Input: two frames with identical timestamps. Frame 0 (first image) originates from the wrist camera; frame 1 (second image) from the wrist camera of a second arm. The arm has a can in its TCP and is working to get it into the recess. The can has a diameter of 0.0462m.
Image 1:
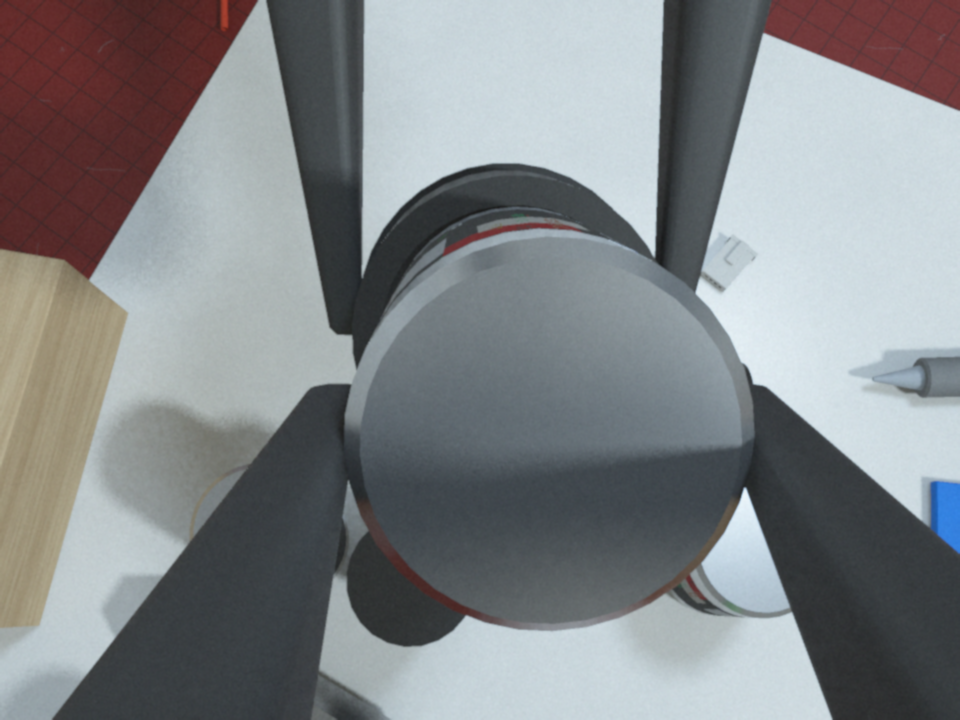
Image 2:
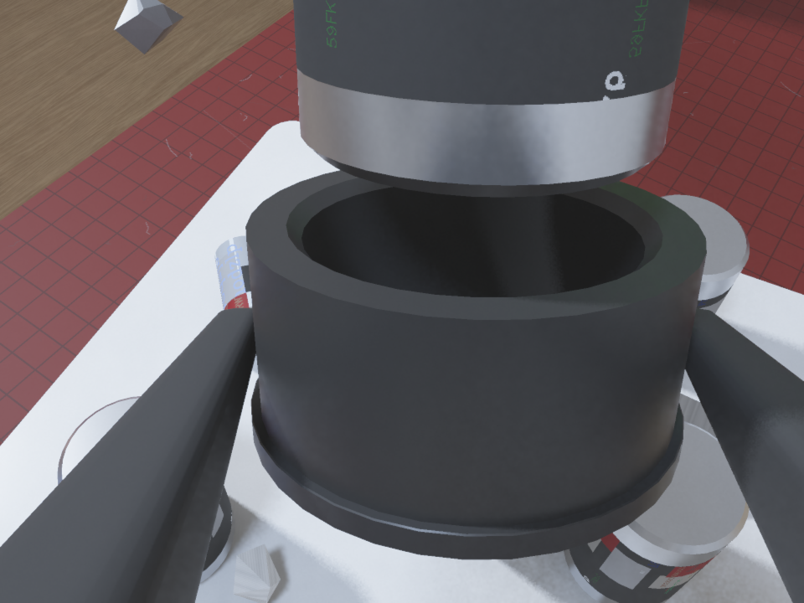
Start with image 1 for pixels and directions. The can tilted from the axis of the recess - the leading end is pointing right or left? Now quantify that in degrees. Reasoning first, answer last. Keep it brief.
Leading end at [516, 334]
50 mm back along its center line: [538, 405]
If it were straight, that would be at [540, 413]
The difference has a component of 2.3 px left
At about 7.68 px/mm, that's 2.3 / 7.68 = 0.3 mm
Its tail end leans asin(0.3 / 50) = 0° that way
Answer: 0 degrees

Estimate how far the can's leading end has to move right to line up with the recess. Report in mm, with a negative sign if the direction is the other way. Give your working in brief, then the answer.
Leading end at [516, 334], recess at [513, 339]
Gap along the axis ≈ 11.6 mm
Pushed straight in, it lands at [512, 322]
Its miss has a component of 0.4 px left
Scale that way ≈ 5.13 px/mm
Offset = 0.4 / 5.13 = 0.1 mm
Answer: 0.1

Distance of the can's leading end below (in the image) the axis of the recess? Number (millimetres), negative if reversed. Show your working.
Leading end at [516, 334], recess at [513, 339]
Gap along the axis ≈ 11.6 mm
Pushed straight in, it lands at [512, 322]
Its miss has a component of 16.6 px up in the image
Scale that way ≈ 5.03 px/mm
Offset = 16.6 / 5.03 = 3.3 mm
Answer: -3.3

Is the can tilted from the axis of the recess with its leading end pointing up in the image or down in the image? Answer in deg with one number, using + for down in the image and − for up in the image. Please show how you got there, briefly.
Leading end at [516, 334]
50 mm back along its center line: [538, 405]
If it were straight, that would be at [540, 413]
The difference has a component of 8.5 px up in the image
At about 7.39 px/mm, that's 8.5 / 7.39 = 1.2 mm
Its tail end leans asin(1.2 / 50) = 1° that way, so its leading end points down in the image
Answer: 1

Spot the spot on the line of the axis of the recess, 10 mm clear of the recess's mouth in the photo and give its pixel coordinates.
[516, 350]

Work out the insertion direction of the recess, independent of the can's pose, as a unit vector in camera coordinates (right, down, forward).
[-0.02, -0.23, 0.97]

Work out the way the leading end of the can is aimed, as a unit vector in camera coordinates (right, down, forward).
[-0.02, -0.21, 0.98]

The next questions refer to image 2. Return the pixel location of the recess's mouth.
[471, 218]

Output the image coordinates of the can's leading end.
[478, 143]

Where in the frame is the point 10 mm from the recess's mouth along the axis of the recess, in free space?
[474, 148]

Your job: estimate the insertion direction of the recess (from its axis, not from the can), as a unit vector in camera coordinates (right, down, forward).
[0.00, 0.90, 0.43]

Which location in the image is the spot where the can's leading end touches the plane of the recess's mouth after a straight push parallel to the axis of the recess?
[474, 226]

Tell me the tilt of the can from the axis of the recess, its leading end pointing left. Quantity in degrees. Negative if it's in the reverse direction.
1
